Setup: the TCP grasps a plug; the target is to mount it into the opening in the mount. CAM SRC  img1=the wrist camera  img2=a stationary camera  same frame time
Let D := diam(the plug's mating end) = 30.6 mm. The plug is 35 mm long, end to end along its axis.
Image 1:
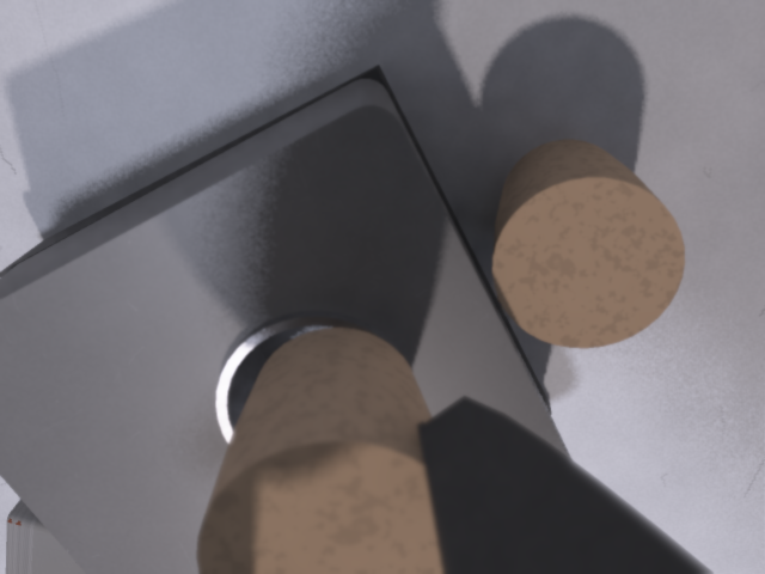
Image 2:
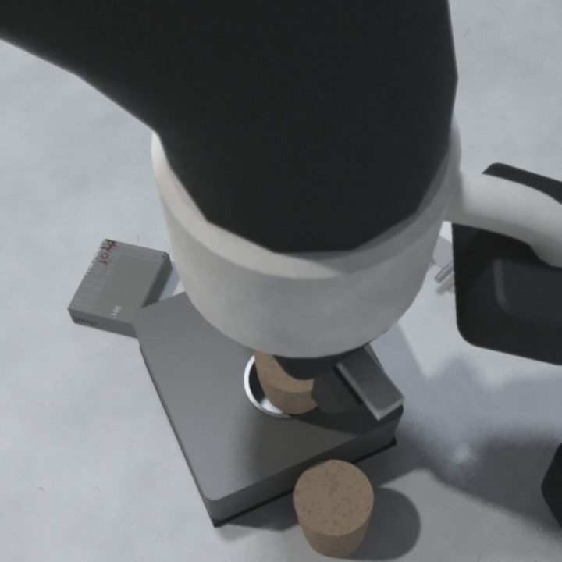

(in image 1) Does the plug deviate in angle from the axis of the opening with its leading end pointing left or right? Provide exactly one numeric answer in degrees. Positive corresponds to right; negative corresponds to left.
-1
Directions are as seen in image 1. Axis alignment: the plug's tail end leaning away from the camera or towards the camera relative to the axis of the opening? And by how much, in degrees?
0°
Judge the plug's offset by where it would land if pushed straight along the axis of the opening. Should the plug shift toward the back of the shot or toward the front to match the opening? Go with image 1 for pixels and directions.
Toward the back
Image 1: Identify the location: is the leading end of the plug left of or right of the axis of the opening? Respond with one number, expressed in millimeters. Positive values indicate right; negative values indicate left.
3.3
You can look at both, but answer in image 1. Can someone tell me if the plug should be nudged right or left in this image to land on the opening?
It should be nudged left.
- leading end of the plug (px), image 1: (336, 401)
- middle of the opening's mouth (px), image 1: (316, 407)
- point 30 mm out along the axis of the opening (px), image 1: (306, 524)
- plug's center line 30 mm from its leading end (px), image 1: (335, 527)
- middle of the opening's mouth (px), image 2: (284, 379)
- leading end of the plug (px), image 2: (294, 383)
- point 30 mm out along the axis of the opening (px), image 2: (285, 352)
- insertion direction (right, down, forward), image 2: [-0.01, 0.45, 0.89]
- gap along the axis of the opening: 5.9 mm
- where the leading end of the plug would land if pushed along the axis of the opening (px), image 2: (294, 387)
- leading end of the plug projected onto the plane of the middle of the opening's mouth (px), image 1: (337, 383)
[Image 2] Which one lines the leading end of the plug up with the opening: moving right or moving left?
left
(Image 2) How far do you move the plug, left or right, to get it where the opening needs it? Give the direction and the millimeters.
4.5 mm left
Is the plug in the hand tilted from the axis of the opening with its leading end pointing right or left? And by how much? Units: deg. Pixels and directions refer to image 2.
right, 1°
